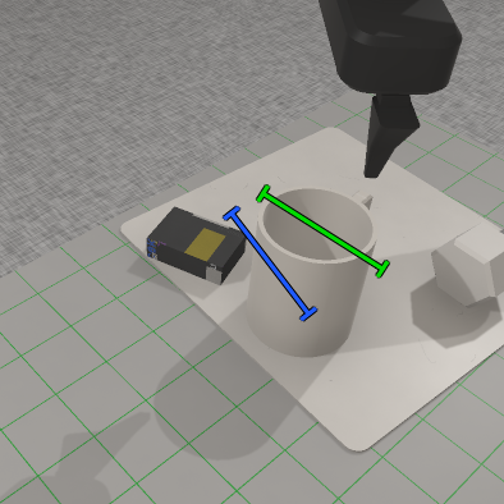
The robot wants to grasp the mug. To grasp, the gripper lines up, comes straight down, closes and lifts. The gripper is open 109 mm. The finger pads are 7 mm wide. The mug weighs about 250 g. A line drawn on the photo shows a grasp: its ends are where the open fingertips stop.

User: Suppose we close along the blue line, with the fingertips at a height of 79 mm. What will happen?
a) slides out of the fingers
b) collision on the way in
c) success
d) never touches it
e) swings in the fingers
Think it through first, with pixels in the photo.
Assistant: Open fingertips: (231, 213) and (308, 313)
Way in: clear.
The fingers overlap it by 19 mm from their tips.
They meet a corner or a slope.
That's too steep for friction to hold.
Answer: a
